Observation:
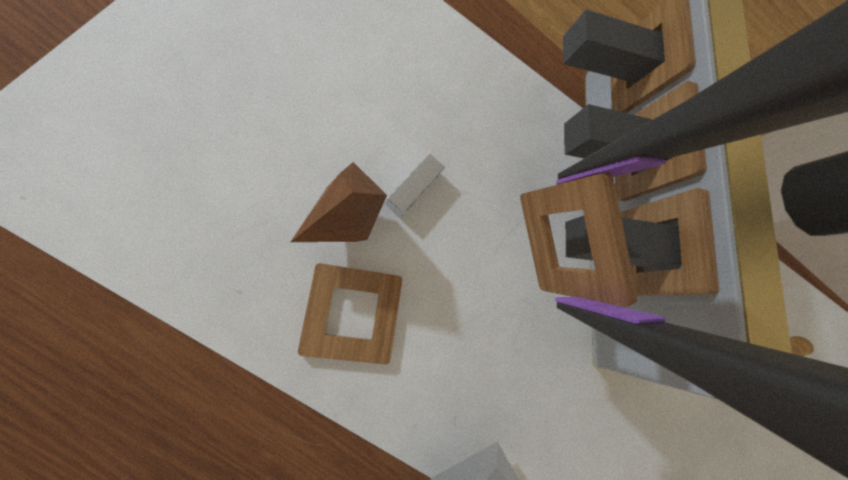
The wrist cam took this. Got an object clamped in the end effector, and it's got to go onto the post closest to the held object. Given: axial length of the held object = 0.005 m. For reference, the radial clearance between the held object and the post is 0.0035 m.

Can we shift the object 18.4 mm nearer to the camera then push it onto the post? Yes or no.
No. That move goes the wrong way. Tilt the object's rear end 20° toward the top of the picture and 8° further from the camera, pivoting on its leading end. Turn it 10° anticlockwise, as seen from its rear end. Shift the object 18.4 mm further from the camera. Then slide it straight on.
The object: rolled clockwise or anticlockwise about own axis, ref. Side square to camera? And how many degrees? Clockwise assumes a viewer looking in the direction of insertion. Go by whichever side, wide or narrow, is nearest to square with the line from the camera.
Clockwise, 12°
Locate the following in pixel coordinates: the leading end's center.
x=574, y=239
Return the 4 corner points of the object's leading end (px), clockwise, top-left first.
x=527, y=192, x=612, y=170, x=639, y=304, x=547, y=287
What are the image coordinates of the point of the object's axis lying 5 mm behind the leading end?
x=565, y=242
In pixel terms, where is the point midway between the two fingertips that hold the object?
x=566, y=240
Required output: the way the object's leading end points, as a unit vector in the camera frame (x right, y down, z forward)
[0.92, -0.24, 0.31]
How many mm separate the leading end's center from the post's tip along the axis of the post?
15.8 mm
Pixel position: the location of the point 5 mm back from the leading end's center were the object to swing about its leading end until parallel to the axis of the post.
x=564, y=238
